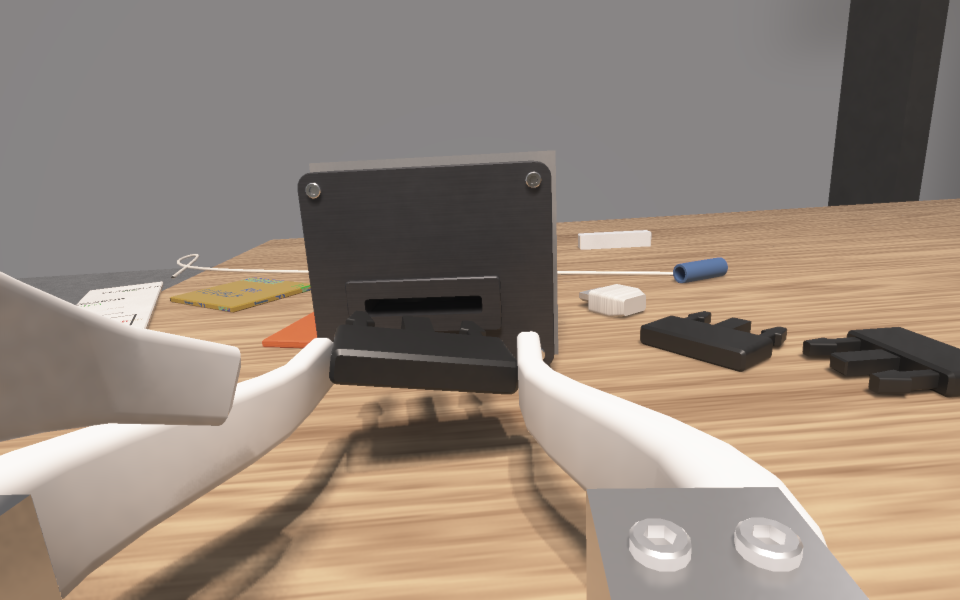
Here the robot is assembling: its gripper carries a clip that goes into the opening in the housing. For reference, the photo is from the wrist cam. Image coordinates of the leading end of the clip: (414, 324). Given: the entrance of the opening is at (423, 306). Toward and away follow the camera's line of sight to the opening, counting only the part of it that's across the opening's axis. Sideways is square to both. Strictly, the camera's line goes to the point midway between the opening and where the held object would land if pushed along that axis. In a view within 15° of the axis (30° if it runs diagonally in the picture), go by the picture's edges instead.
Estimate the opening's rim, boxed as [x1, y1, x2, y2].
[364, 295, 482, 317]
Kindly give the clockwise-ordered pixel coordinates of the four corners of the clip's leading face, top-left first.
(354, 310), (474, 321), (472, 337), (352, 327)
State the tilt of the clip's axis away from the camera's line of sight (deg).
17.5°
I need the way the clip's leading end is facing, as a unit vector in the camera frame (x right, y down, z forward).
[-0.20, -0.25, 0.95]
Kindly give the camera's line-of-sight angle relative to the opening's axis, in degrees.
18.0°
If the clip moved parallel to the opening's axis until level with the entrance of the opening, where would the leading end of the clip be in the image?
(428, 301)
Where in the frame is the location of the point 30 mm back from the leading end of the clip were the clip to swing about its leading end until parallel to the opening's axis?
(391, 364)
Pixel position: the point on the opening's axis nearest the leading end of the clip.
(409, 329)
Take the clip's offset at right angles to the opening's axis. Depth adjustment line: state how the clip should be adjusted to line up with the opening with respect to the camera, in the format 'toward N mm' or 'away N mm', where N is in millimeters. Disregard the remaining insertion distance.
away 2.2 mm
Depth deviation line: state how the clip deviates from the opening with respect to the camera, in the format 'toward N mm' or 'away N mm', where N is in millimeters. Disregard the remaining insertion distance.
toward 2.2 mm
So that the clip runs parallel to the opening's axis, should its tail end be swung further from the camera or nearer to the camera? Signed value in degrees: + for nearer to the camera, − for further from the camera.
-7.9
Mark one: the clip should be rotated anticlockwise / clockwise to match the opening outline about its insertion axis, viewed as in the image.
anticlockwise
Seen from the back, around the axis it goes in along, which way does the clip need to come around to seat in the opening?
Counterclockwise
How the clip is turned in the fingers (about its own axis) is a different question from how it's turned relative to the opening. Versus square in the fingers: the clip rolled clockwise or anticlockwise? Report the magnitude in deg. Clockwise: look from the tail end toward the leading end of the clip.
clockwise, 11.7°
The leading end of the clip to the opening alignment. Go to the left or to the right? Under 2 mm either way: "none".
none
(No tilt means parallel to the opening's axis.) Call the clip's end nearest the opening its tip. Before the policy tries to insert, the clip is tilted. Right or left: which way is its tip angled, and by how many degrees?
Left, 12.5 degrees
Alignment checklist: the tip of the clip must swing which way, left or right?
right
